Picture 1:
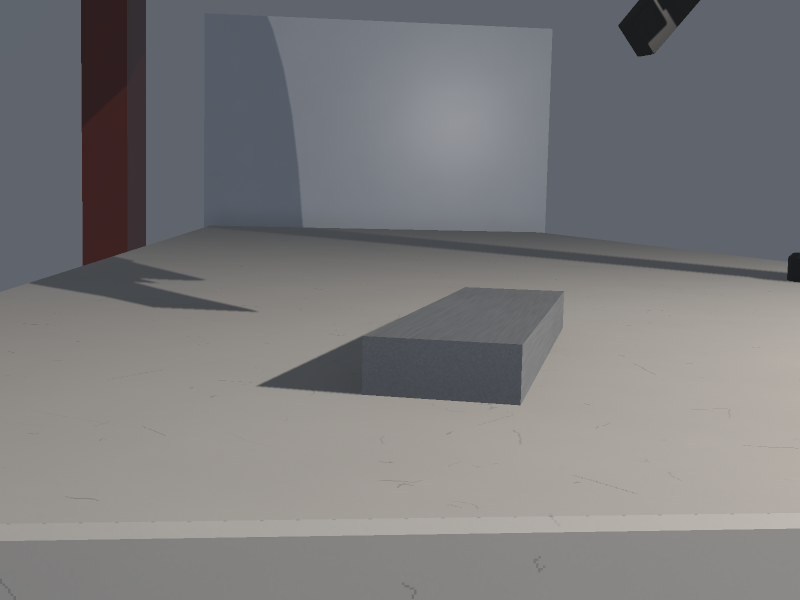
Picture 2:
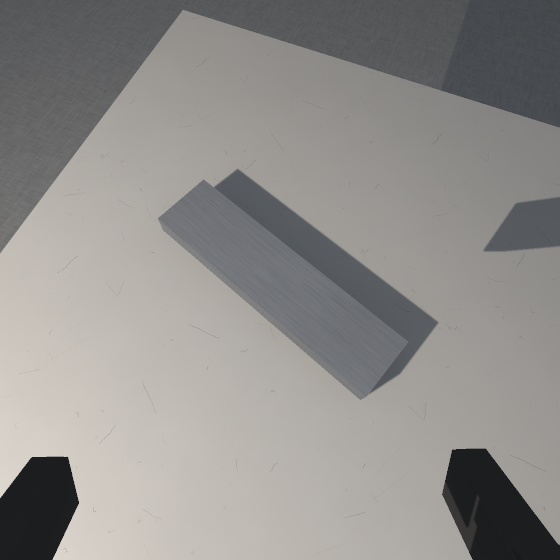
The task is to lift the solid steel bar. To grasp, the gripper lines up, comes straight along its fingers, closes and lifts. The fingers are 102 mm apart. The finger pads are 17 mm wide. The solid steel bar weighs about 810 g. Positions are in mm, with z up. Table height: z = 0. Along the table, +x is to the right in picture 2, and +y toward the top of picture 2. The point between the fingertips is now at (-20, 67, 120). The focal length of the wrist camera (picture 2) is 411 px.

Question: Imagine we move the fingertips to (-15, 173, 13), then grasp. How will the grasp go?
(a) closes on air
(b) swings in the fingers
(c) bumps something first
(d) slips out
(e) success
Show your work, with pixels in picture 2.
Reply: Open fingertips: (190, 275) and (356, 275)
Their height above the table: 13 mm
Way in: clear.
The fingers overlap it by 12 mm from their tips.
They meet a corner or a slope.
That's too steep for friction to hold.
Answer: d

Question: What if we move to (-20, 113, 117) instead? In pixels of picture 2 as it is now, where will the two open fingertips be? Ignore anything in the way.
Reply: (106, 317) and (420, 315)

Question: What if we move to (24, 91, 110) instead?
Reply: (241, 393) and (554, 389)
